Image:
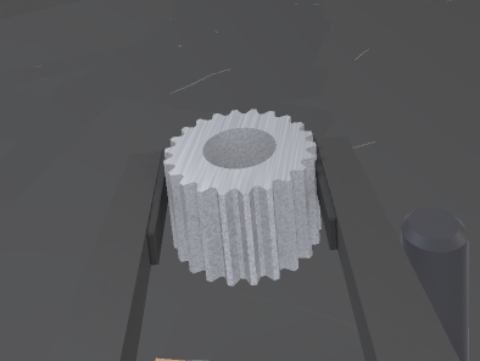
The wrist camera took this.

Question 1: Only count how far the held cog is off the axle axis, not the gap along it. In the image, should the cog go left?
No
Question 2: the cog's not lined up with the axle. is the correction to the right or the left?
to the right
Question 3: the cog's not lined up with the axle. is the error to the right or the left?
to the left
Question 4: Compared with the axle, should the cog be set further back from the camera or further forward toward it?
Further back
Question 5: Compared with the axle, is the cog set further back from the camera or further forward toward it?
Further forward
